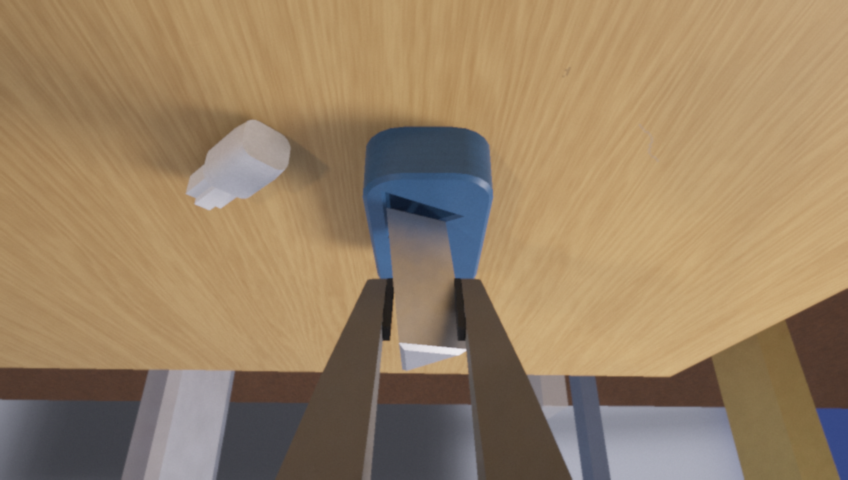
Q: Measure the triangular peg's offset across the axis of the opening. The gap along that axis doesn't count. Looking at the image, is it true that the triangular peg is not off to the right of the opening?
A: Yes
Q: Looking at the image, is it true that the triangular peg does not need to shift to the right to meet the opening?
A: No
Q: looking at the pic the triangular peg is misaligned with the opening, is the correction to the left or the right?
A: to the right
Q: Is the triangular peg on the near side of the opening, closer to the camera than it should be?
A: No
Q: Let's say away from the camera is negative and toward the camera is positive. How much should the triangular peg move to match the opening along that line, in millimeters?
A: +1.6 mm
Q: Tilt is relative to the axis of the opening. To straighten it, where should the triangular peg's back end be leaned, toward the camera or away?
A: It should be leaned away from the camera.
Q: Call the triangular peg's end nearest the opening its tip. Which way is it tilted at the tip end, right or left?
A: left
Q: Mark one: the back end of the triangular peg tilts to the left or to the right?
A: right
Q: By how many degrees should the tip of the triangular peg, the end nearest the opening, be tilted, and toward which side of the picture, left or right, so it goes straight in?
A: 6° to the right
